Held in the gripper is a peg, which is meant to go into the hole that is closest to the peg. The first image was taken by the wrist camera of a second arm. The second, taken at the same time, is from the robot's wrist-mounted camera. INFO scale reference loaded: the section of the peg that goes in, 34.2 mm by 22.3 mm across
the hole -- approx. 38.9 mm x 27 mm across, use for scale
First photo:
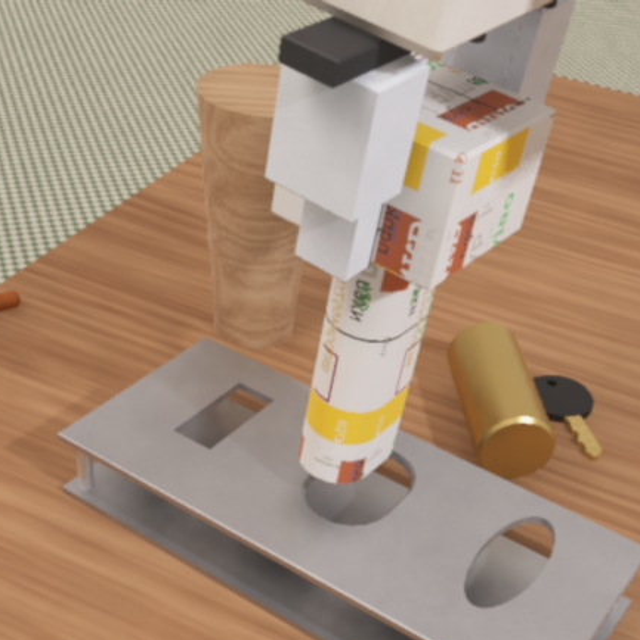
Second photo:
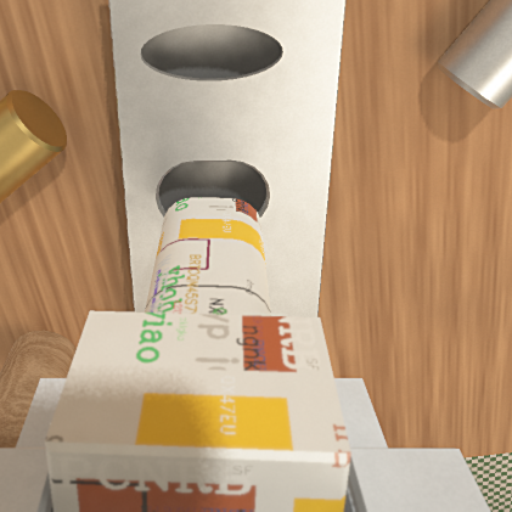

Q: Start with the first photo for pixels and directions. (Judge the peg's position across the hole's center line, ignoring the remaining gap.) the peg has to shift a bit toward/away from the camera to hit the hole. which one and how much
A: toward, 3.4 mm

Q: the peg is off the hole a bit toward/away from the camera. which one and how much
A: away, 3.4 mm

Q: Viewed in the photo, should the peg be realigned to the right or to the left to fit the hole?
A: Right

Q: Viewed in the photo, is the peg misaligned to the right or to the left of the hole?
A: Left

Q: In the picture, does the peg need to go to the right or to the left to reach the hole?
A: It needs to go to the right.

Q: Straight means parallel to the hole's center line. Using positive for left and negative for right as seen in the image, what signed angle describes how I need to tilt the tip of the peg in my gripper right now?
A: -5°
